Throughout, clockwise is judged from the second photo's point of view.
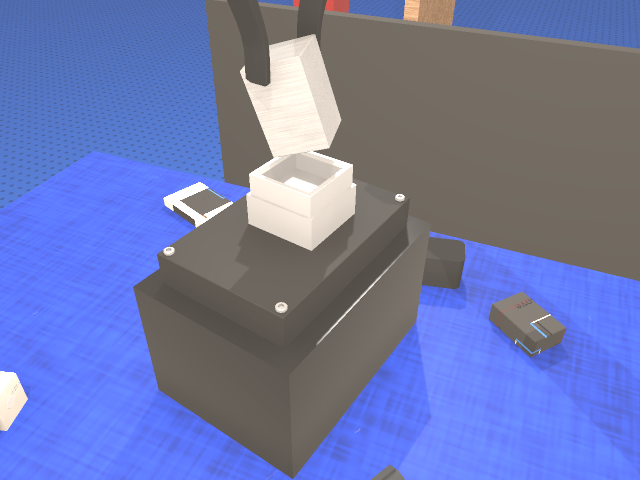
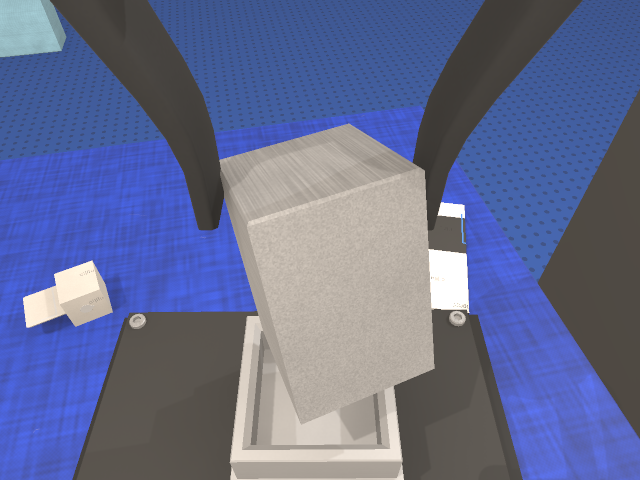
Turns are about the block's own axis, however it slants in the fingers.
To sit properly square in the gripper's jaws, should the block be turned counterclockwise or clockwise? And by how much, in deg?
Clockwise, 20°
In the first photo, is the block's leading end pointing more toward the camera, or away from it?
Away
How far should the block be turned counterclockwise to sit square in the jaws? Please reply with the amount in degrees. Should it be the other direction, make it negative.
-20
